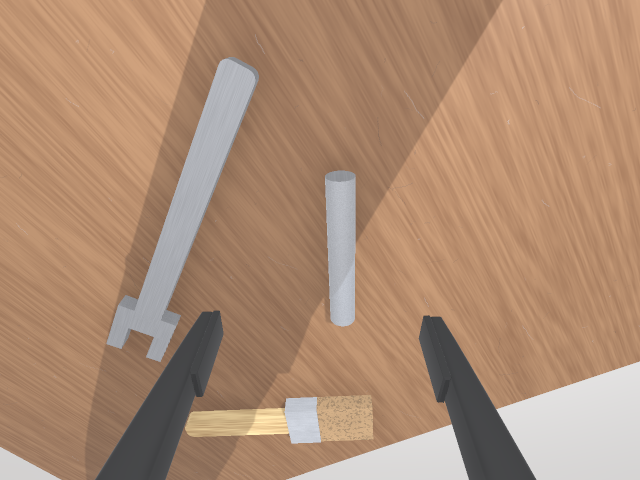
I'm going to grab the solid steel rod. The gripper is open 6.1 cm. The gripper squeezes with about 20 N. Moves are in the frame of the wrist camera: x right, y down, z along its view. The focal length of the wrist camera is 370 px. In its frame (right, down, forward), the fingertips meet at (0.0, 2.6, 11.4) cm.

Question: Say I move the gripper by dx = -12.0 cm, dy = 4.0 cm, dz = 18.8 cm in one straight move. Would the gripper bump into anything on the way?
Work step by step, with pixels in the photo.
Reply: Path of the gripper's tip: (321, 324) to (173, 320)
Height above the table: 11.4 cm to -2.5 cm
After 16.9 cm, a finger hits the wrench at (143, 315).
Answer: Yes

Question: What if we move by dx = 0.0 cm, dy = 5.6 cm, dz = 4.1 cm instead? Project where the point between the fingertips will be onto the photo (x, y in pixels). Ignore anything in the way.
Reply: (320, 436)

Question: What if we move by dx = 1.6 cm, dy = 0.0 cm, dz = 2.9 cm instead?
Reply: (363, 306)

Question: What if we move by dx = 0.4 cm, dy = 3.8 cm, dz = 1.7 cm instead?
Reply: (333, 419)

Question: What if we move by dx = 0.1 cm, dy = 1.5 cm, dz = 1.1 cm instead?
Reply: (325, 362)
